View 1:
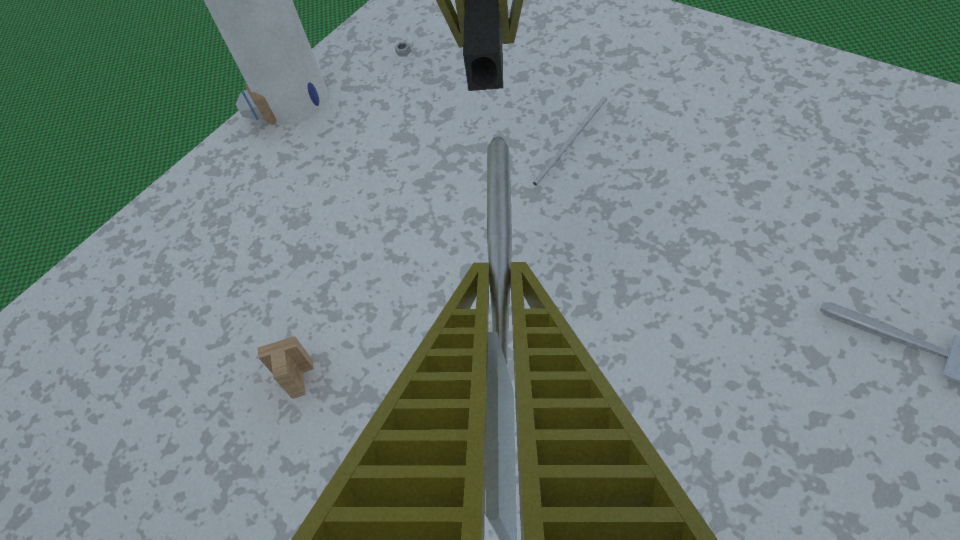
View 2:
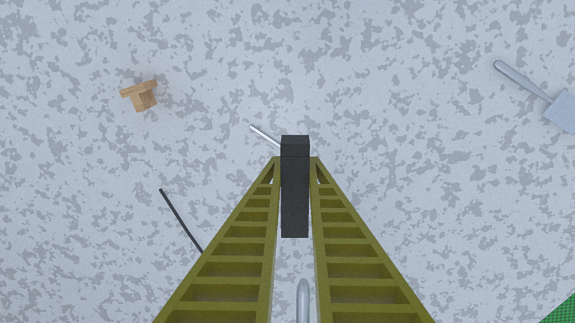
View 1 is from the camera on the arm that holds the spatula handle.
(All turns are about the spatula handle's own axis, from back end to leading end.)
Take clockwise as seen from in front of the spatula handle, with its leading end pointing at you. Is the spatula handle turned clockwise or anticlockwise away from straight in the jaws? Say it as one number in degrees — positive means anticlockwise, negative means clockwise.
-7
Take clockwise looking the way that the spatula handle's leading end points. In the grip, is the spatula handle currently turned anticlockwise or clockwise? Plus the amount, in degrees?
anticlockwise, 7°
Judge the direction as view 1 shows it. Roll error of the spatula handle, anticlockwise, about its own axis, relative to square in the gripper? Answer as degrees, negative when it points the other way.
+7
